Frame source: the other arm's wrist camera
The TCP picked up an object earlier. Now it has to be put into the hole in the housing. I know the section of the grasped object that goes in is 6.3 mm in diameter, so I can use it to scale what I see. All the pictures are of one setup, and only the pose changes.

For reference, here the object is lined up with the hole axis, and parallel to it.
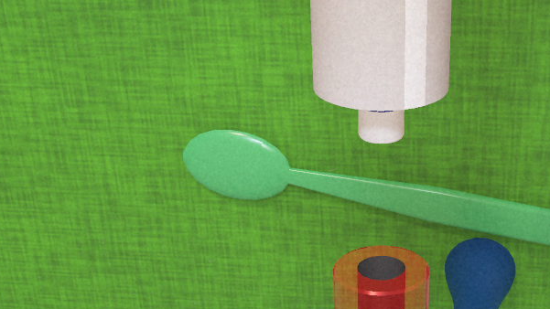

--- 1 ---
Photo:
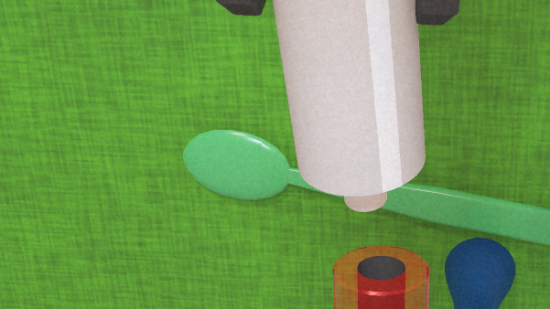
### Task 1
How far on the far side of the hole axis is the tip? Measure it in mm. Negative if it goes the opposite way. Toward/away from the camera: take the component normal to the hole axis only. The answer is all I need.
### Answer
3.6
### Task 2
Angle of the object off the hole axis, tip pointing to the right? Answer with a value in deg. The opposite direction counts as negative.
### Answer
4
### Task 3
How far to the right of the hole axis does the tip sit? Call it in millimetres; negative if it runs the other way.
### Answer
-2.2
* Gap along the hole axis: 9.5 mm

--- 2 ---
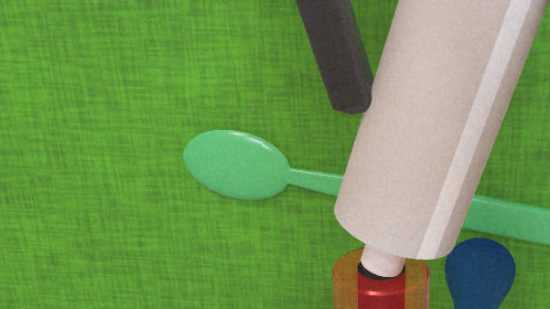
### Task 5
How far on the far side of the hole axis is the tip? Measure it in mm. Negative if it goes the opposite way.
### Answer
-1.2
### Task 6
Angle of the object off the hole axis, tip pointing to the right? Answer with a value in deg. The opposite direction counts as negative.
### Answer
-17
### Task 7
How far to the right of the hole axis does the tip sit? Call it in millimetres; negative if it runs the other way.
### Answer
-0.1
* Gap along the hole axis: 1.0 mm

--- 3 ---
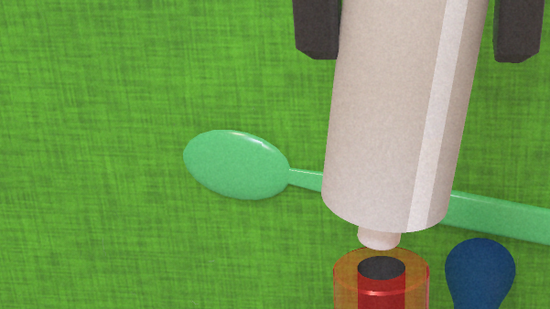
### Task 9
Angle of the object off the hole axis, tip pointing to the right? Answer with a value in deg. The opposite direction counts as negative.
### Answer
-8
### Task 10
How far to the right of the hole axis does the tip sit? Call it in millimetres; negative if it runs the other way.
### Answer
-0.4
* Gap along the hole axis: 4.9 mm

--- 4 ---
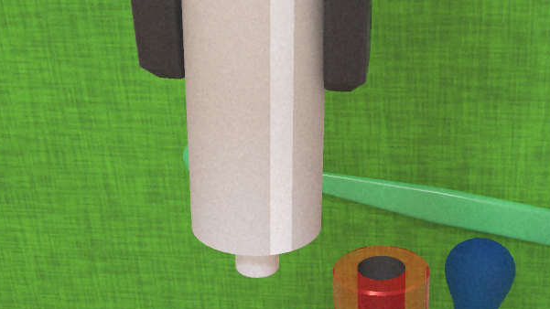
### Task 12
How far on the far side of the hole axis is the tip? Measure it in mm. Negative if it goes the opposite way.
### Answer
-0.7
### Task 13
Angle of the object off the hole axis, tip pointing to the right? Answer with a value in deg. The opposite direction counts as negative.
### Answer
-3
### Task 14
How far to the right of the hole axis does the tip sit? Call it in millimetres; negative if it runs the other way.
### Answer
-18.3
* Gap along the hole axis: 1.3 mm

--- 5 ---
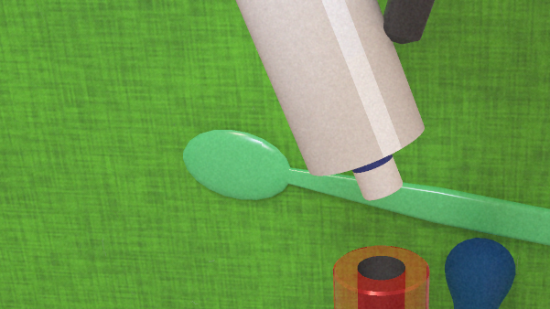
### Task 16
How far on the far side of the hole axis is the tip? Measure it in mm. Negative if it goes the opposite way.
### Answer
5.6
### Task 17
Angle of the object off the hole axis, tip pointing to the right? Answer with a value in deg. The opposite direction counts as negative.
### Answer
21
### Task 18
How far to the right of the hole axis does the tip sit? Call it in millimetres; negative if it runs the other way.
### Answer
0.4
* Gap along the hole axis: 10.0 mm

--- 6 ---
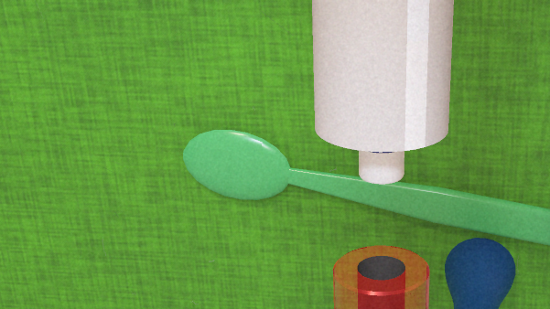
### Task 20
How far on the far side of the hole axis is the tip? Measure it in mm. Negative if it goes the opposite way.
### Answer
-1.3
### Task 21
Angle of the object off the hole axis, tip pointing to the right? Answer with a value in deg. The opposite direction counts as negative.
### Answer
-1
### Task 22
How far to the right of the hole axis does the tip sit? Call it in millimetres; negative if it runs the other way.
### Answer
0.0
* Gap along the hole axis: 15.8 mm

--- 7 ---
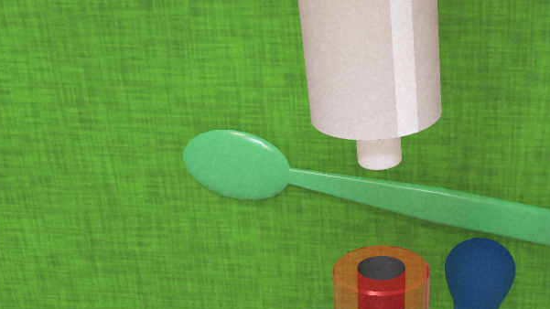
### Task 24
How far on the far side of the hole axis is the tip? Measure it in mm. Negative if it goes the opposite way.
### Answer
2.6
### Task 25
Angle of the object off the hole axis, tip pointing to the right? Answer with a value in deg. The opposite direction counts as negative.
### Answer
4
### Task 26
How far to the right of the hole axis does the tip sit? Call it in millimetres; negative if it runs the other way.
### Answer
-0.2
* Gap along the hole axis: 16.2 mm
